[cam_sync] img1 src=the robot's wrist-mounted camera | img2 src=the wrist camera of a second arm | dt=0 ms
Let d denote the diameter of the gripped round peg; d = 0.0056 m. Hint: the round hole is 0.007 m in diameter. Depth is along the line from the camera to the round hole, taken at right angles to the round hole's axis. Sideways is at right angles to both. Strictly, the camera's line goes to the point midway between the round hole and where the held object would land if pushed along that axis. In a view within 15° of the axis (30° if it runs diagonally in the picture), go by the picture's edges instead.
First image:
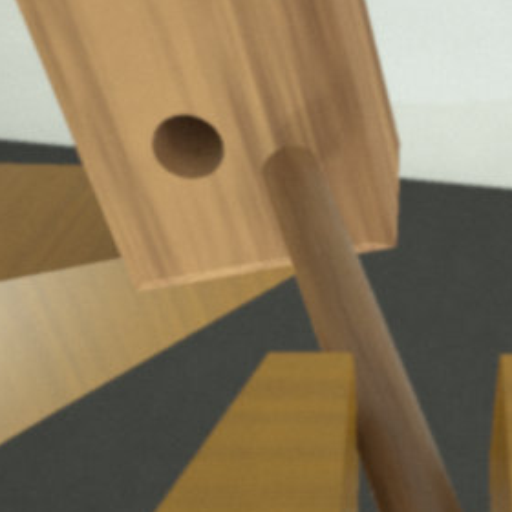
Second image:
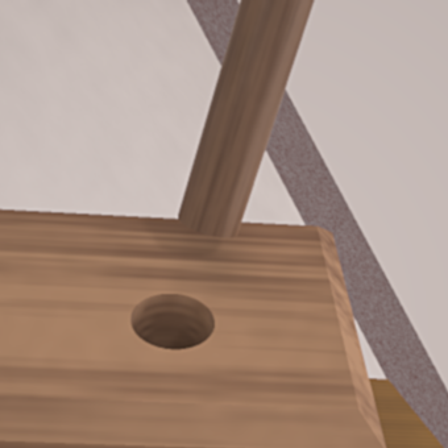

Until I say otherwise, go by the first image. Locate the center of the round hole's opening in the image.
x=188, y=147

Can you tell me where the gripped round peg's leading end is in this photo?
x=290, y=170

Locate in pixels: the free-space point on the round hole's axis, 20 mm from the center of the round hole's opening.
x=147, y=253

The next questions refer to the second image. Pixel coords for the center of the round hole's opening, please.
x=172, y=320

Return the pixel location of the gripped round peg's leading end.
x=207, y=224

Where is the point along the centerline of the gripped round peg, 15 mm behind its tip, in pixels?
x=260, y=54

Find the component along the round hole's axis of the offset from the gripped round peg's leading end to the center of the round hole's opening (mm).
3.0 mm

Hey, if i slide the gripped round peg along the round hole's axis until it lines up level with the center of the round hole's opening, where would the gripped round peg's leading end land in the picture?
x=204, y=251

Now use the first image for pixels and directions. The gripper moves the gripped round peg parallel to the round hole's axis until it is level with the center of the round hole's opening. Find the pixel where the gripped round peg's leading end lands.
x=293, y=156

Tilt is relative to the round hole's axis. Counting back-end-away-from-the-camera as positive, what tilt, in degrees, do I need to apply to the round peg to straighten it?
-3 degrees

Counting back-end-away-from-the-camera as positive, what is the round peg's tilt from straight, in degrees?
3 degrees

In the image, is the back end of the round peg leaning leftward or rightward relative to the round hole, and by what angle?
Rightward, 19°
